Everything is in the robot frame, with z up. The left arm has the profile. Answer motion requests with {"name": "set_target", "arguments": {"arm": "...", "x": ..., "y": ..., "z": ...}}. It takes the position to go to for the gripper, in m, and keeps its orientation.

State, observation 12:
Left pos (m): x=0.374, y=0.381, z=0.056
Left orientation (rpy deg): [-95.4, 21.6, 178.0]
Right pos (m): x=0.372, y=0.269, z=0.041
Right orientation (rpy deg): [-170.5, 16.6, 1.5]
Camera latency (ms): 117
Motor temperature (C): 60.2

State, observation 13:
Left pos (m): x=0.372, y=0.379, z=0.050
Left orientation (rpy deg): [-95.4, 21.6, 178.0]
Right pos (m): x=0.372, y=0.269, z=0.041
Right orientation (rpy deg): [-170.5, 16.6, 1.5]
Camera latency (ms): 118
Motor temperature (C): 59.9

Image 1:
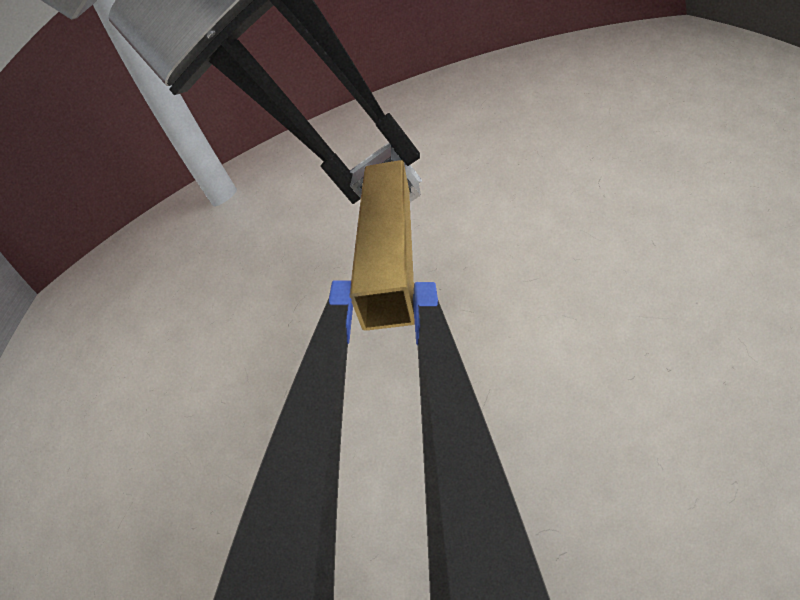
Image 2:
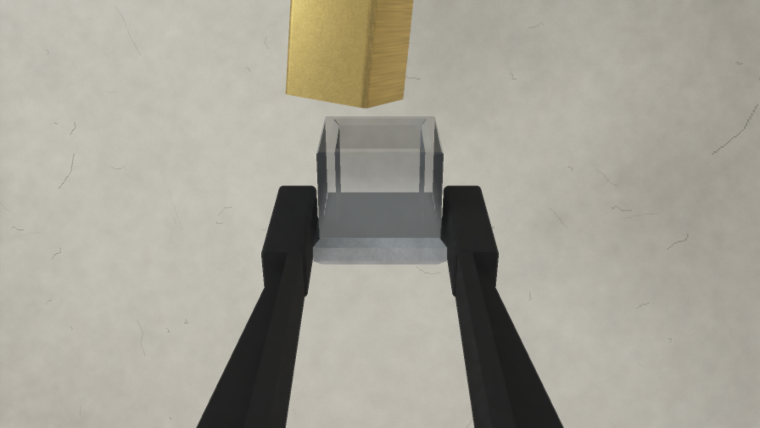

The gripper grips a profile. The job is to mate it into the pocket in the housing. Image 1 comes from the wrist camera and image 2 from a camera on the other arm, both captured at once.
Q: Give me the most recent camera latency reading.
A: 118 ms
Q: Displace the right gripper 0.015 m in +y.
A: {"name": "set_target", "arguments": {"arm": "right", "x": 0.372, "y": 0.284, "z": 0.041}}
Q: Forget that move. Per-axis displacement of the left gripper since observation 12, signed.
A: x=-0.002, y=-0.002, z=-0.006
